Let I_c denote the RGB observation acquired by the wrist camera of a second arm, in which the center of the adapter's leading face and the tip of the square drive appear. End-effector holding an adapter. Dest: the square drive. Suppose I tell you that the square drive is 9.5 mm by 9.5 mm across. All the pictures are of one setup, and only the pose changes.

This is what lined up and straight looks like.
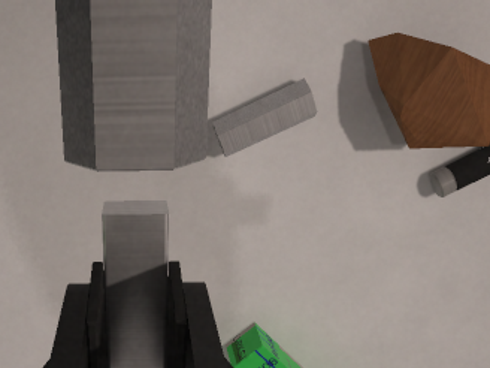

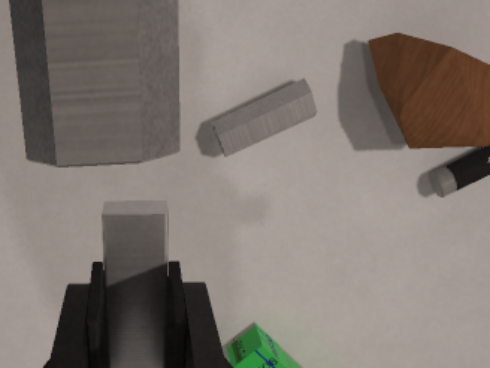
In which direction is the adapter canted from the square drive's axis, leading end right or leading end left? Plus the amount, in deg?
2 degrees right
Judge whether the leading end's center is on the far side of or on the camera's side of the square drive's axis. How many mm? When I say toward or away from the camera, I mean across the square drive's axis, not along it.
7 mm to the camera's side
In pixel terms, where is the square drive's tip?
[135, 207]
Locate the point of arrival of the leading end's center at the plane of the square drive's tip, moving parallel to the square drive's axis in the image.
[105, 219]
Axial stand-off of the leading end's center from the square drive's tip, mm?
8 mm

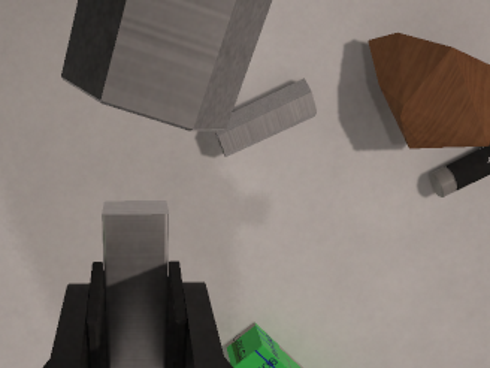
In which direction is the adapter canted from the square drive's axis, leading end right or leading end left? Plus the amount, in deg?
18 degrees left
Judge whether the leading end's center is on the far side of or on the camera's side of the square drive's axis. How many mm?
14 mm to the camera's side
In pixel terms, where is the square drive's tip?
[135, 207]
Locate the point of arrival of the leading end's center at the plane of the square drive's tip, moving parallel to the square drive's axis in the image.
[144, 230]
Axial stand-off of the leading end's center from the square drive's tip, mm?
15 mm

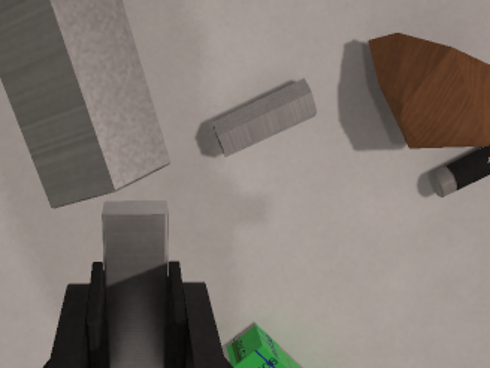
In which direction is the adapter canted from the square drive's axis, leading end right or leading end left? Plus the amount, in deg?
18 degrees right
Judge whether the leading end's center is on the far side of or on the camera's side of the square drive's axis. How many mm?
0 mm
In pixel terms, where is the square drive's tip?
[135, 207]
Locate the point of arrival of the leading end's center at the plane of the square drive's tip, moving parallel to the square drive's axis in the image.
[108, 207]
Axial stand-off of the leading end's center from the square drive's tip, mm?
4 mm

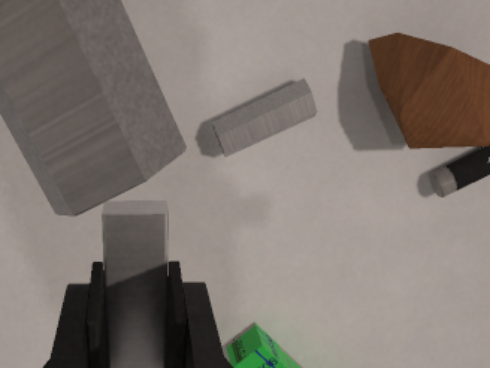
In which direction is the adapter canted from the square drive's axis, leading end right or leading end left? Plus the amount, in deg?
26 degrees right
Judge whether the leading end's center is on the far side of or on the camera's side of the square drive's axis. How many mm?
6 mm to the camera's side
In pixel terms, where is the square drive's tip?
[135, 207]
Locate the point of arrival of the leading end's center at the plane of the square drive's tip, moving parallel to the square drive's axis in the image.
[120, 217]
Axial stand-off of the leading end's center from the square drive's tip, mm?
4 mm

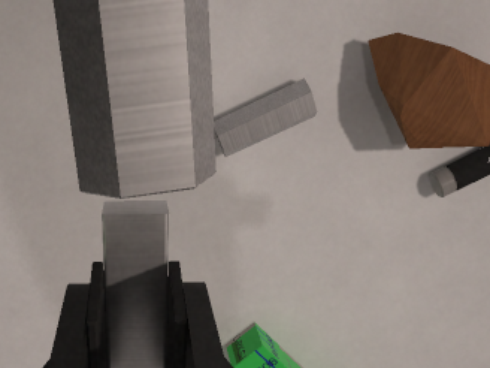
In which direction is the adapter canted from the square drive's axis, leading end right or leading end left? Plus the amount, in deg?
5 degrees right
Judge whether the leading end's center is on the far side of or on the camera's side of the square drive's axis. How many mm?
1 mm to the far side
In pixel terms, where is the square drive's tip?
[135, 207]
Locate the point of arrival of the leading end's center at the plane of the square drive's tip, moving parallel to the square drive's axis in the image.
[148, 205]
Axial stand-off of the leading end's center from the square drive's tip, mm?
3 mm

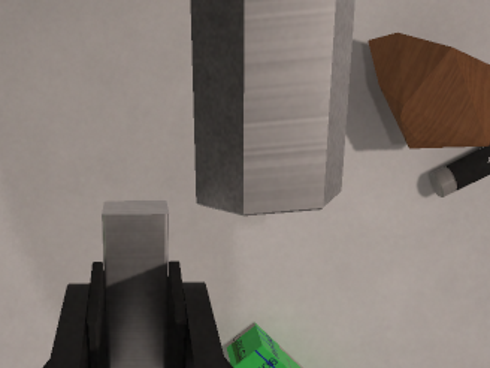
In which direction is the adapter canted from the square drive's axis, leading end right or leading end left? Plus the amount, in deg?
4 degrees right
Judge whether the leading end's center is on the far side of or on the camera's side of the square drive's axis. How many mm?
2 mm to the camera's side
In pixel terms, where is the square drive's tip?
[135, 207]
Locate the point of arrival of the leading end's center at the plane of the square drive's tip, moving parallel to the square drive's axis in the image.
[267, 210]
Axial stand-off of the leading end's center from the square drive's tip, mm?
2 mm

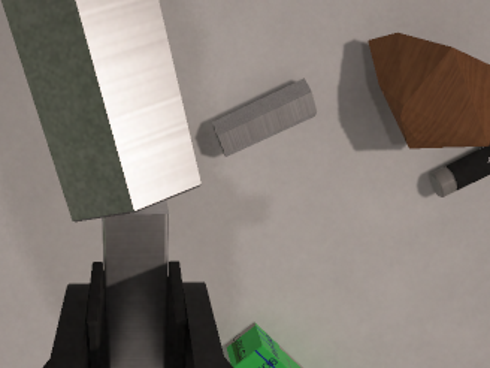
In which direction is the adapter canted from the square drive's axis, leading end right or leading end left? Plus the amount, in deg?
15 degrees right
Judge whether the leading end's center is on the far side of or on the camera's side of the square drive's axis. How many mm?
5 mm to the camera's side
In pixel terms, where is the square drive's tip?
[135, 207]
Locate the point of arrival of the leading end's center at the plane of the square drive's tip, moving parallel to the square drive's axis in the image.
[137, 215]
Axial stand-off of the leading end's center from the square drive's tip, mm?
2 mm
